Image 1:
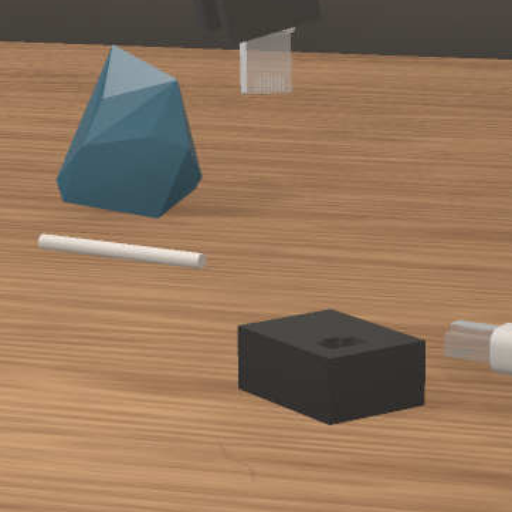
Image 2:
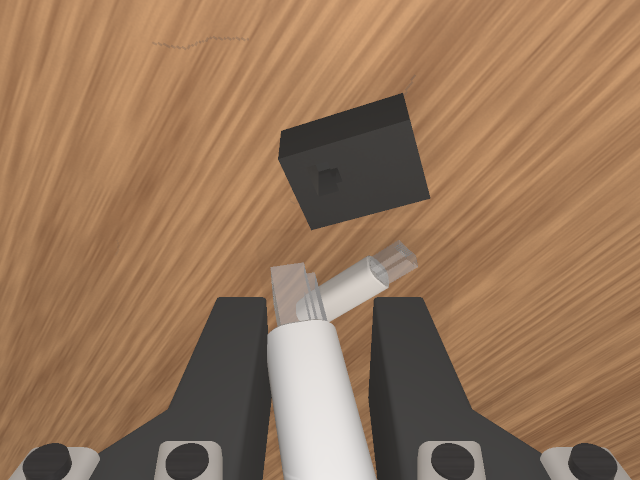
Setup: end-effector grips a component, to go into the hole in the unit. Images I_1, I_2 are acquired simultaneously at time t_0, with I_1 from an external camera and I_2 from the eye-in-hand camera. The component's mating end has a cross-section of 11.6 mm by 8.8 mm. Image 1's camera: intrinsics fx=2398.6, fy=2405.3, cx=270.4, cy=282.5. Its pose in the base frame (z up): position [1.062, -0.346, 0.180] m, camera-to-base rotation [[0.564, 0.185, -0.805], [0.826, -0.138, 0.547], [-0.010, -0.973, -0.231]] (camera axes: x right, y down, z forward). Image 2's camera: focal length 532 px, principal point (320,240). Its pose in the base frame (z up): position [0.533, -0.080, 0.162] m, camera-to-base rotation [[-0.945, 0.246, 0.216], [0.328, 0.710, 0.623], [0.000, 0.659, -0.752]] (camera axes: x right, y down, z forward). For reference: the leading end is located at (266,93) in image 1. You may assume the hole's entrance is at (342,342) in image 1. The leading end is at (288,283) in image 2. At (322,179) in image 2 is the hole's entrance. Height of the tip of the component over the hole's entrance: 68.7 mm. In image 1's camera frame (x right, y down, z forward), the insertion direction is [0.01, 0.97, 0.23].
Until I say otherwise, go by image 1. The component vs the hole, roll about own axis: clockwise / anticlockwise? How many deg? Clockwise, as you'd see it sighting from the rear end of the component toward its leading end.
19° clockwise

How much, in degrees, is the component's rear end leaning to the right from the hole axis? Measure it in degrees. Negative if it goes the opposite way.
-1

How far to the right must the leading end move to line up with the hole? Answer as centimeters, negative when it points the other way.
1.9

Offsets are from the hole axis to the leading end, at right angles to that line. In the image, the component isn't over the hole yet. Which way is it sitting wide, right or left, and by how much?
Left, 19 mm

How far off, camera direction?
13 mm too close to the camera.

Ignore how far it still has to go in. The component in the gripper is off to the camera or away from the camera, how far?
To the camera, 13 mm.

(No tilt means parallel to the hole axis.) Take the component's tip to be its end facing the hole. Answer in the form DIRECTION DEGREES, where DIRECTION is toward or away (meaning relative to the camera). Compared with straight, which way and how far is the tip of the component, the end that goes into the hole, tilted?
toward 11

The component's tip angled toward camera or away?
toward

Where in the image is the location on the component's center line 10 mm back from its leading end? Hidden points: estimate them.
(265,53)

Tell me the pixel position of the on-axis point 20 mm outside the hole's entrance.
(341,269)

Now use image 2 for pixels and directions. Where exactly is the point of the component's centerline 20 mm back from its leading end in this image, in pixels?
(305,366)

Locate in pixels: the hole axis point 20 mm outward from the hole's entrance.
(323,217)

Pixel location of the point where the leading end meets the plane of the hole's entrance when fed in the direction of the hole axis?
(298,118)

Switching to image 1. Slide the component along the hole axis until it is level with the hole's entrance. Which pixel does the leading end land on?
(269,356)

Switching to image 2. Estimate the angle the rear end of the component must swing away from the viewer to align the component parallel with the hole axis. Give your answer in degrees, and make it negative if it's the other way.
-2
